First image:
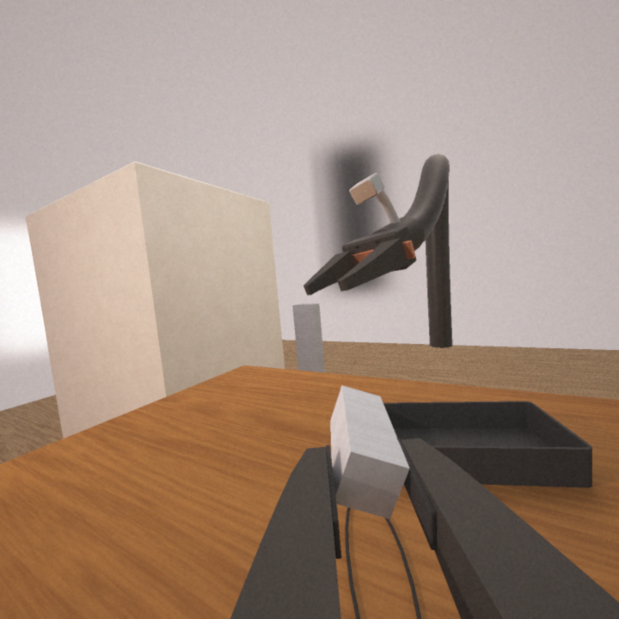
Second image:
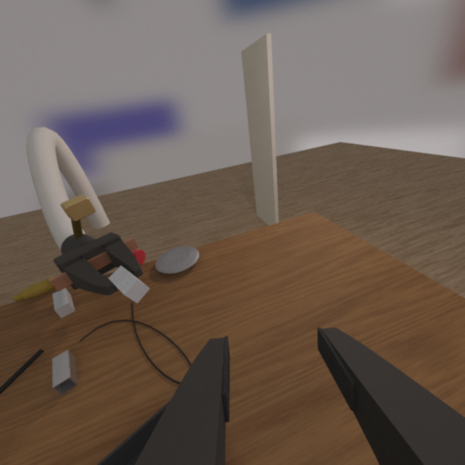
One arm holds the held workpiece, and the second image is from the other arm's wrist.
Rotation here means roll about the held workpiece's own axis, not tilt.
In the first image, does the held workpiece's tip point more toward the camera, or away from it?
away

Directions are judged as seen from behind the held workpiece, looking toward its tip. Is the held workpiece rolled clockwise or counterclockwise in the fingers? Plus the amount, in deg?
clockwise, 21°

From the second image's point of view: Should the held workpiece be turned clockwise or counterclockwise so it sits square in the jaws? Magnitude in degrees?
clockwise, 21°

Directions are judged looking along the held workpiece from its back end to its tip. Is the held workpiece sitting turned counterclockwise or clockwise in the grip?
clockwise

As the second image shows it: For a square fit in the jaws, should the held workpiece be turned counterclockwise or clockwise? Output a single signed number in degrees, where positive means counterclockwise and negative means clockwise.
-21
